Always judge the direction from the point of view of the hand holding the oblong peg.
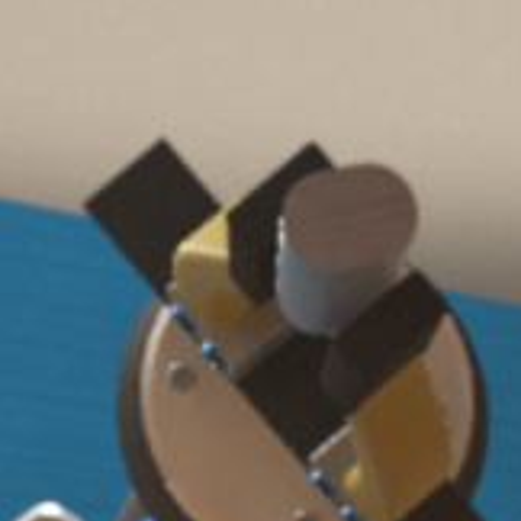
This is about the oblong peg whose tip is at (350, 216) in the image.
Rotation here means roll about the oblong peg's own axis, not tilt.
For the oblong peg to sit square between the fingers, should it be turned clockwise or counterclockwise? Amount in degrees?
27° clockwise
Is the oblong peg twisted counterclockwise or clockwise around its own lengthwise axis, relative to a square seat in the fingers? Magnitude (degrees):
27° counterclockwise
